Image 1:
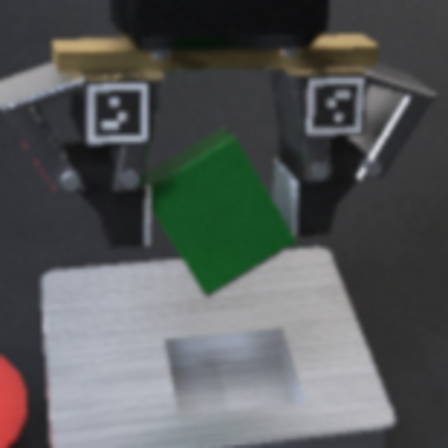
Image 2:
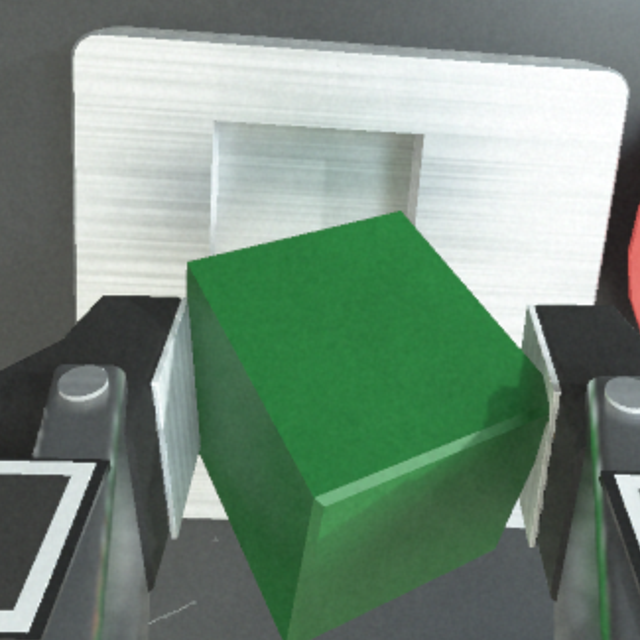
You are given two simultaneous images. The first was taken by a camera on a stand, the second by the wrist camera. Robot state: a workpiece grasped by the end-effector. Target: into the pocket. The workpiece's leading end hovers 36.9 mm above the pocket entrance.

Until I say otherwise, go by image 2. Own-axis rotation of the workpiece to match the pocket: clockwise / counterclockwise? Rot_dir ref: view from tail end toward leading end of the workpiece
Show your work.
Across its leading end, its midline runs from [188, 341] to [375, 288]
Matched to the pocket, that would run from [189, 337] to [374, 292]
So it's rolled about 3° counterclockwise
Answer: Clockwise

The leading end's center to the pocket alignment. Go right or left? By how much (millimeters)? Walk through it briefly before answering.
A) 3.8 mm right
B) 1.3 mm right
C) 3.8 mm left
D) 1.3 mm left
Leading end at [287, 313], pocket at [313, 228]
Gap along the axis ≈ 36.9 mm
Pushed straight in, it lands at [291, 231]
Its miss has a component of 21.8 px left
Scale that way ≈ 5.73 px/mm
Offset = 21.8 / 5.73 = 3.8 mm
Answer: A

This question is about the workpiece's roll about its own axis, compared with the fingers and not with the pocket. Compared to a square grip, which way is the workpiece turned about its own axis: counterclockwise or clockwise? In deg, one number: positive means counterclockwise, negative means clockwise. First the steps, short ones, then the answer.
Across its leading end, its midline runs from [188, 341] to [375, 288]
Square in the fingers, that would run from [189, 352] to [377, 278]
So it's rolled about 8° clockwise
Answer: -8

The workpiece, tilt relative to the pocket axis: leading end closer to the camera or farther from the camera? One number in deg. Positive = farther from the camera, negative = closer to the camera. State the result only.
-26

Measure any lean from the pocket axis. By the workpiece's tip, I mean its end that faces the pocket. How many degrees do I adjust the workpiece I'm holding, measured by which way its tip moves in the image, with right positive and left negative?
26°
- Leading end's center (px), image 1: [246, 261]
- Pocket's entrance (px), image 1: [233, 370]
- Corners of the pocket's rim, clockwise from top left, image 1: [164, 339], [282, 327], [306, 403], [179, 417]
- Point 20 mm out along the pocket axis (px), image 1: [233, 313]
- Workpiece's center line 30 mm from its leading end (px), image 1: [191, 169]
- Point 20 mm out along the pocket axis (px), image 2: [314, 266]
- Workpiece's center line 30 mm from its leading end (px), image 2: [405, 502]
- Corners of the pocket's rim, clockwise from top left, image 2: [213, 120], [424, 134], [404, 327], [207, 318]
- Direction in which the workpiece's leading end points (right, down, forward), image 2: [-0.47, -0.59, 0.65]
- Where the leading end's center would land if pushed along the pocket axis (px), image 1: [245, 367]

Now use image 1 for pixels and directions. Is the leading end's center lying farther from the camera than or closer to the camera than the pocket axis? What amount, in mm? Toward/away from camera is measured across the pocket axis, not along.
Farther, 1.3 mm

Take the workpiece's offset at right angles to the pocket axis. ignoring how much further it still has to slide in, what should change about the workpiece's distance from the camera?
make it closer
